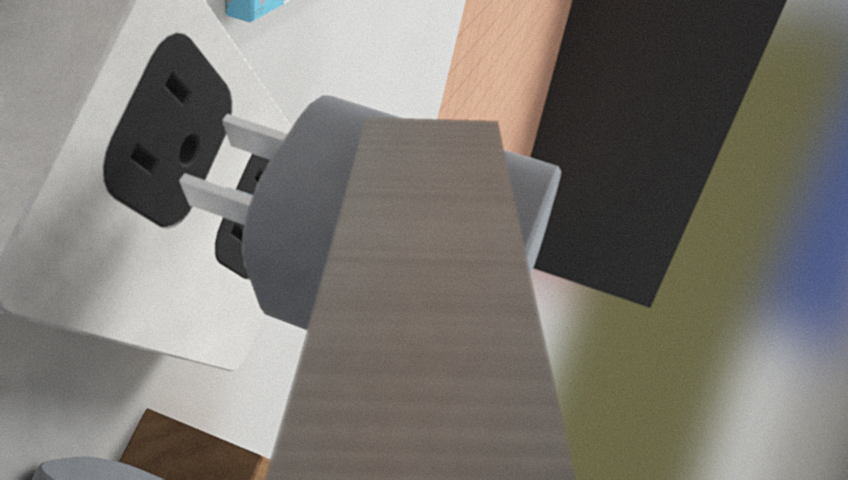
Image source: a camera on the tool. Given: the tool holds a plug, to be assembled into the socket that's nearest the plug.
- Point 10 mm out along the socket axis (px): (228, 154)
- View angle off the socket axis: 60°

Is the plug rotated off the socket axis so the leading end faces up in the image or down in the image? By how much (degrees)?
0°
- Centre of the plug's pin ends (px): (213, 178)
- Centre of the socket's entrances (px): (175, 137)
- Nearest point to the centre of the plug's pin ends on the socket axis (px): (227, 154)

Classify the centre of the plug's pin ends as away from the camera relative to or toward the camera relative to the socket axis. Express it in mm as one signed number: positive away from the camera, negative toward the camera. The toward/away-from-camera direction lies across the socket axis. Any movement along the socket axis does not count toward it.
-1.9

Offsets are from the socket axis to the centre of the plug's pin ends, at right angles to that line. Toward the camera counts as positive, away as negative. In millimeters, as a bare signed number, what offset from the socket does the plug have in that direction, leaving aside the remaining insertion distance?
1.9
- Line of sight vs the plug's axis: 63°

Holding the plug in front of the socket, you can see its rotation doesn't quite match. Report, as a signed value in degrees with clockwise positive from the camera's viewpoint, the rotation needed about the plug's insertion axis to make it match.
-19 degrees
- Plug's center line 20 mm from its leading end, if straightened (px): (325, 216)
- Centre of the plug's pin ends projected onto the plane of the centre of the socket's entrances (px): (161, 160)
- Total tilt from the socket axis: 1°
